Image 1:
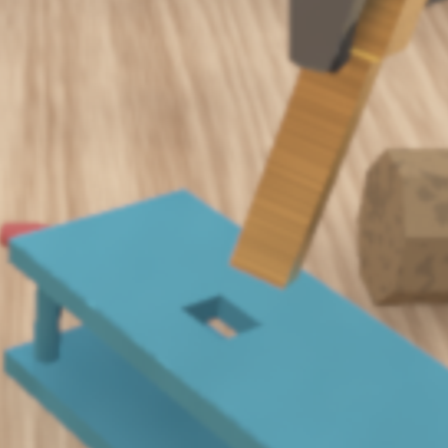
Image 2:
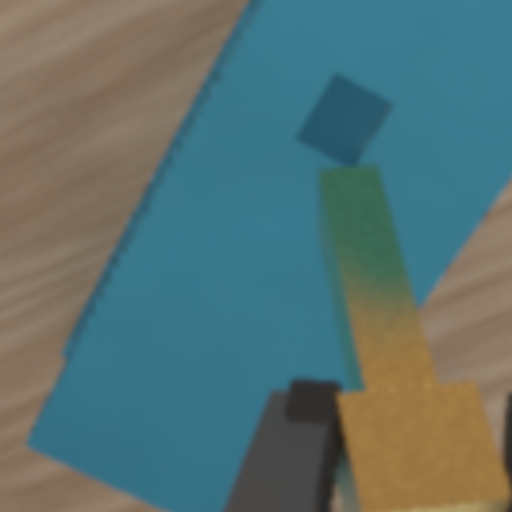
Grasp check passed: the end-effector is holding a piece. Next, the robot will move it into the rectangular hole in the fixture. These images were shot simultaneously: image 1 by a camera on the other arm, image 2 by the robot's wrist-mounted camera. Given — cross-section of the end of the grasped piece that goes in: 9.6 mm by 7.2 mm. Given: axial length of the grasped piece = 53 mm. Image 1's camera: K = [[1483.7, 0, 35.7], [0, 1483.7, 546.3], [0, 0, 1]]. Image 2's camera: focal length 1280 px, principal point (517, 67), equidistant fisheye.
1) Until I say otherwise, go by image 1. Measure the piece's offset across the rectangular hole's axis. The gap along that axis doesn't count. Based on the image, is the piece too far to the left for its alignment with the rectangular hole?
No
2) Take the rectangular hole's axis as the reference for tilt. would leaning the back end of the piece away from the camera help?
no
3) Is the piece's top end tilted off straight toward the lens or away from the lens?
Away from the lens, 10.0 degrees.
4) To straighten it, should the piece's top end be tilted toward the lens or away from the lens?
Toward the lens, 10.0 degrees.
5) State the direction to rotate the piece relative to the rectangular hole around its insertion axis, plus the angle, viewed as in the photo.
clockwise, 27.5°
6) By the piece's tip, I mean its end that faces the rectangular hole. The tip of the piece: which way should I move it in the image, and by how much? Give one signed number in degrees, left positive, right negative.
-11.2°
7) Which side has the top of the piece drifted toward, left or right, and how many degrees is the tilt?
Right, 11.2°
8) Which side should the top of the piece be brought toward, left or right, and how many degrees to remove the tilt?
Left, 11.2°
